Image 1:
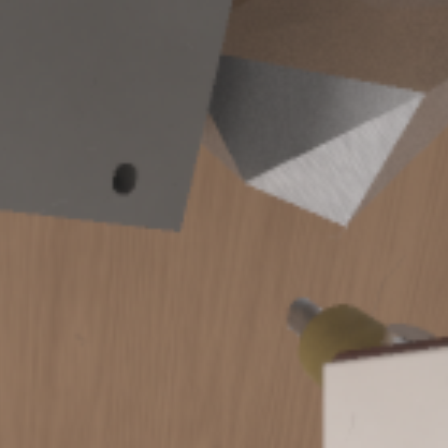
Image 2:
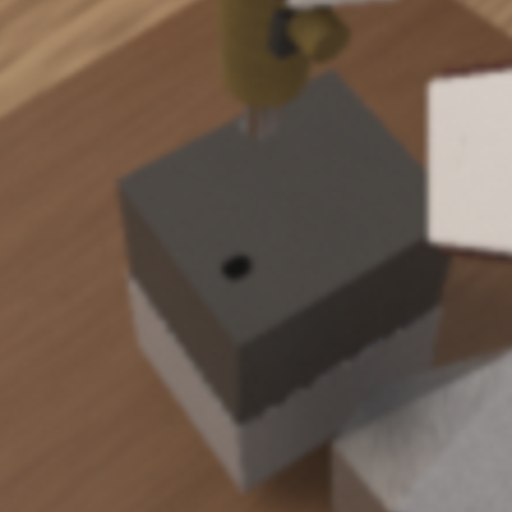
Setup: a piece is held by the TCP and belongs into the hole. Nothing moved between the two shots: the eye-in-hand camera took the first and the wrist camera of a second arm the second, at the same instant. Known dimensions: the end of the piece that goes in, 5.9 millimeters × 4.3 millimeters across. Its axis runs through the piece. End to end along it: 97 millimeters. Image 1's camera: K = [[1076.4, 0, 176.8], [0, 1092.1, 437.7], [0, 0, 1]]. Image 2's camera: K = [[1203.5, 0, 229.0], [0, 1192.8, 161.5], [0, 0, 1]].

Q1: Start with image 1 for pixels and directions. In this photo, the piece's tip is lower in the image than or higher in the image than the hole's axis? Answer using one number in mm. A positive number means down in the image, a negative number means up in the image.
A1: 5.8

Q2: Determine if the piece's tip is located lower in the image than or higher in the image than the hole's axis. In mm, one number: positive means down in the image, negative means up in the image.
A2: 5.8

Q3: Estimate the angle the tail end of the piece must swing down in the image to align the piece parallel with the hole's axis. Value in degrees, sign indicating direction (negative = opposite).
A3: 1

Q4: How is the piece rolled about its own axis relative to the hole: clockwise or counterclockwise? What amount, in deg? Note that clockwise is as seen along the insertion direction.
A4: Can't tell exactly from this view: probably between 21° clockwise and 7° counterclockwise. I'd look again from closer, or from another side.

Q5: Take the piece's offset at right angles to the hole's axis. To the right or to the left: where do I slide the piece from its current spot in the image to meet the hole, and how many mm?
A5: To the left, 10.6 mm

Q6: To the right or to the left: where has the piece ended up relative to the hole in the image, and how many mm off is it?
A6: To the right, 10.6 mm
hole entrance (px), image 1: (124, 179)
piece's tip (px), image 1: (298, 313)
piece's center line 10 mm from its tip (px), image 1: (326, 336)
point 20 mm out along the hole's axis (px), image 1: (155, 208)
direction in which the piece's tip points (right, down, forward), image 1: [-0.35, -0.45, 0.82]
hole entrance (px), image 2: (237, 267)
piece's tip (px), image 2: (261, 127)
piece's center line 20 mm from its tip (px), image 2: (266, 41)
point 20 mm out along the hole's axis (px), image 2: (237, 214)
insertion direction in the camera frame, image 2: [0.01, 0.58, 0.82]
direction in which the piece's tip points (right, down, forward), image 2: [-0.02, 0.59, 0.81]
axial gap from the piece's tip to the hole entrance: 62.8 mm
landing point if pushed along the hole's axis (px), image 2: (256, 317)
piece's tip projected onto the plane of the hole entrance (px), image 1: (172, 200)

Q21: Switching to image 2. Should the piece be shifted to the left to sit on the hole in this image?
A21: Yes

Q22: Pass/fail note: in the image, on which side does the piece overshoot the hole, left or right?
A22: Right
